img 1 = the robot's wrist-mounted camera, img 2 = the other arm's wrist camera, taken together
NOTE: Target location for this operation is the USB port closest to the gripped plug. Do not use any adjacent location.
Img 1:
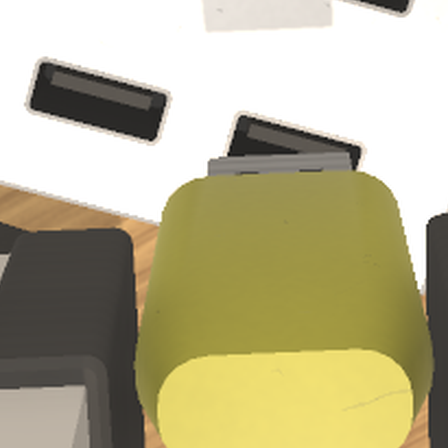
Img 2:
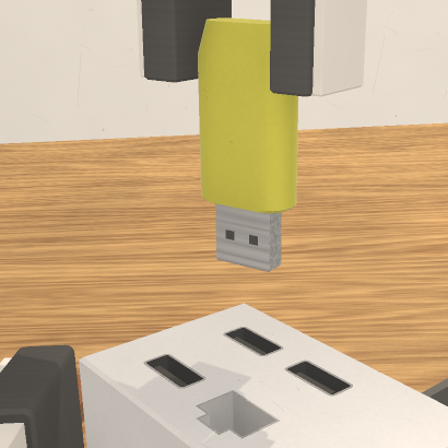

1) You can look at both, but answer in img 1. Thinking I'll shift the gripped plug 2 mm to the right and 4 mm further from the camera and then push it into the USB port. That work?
No. Roll the gripped plug 18° clockwise, as seen from its rear end. Then make that move, and guide it straight in.
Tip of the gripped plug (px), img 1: [279, 178]
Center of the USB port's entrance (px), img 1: [294, 154]
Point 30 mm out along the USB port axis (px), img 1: [305, 265]
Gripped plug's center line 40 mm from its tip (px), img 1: [284, 379]
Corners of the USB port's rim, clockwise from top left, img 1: [239, 113], [363, 147], [348, 194], [225, 161]
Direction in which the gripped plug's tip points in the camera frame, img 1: [-0.04, -0.21, 0.98]
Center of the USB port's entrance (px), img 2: [252, 341]
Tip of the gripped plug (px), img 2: [248, 262]
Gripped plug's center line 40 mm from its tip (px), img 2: [247, 46]
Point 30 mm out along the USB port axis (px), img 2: [250, 198]
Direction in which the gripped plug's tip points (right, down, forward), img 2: [-0.02, 0.94, 0.34]
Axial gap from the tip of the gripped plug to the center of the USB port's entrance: 19 mm
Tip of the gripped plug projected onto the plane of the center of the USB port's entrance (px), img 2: [249, 350]
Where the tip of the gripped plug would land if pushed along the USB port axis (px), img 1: [275, 119]
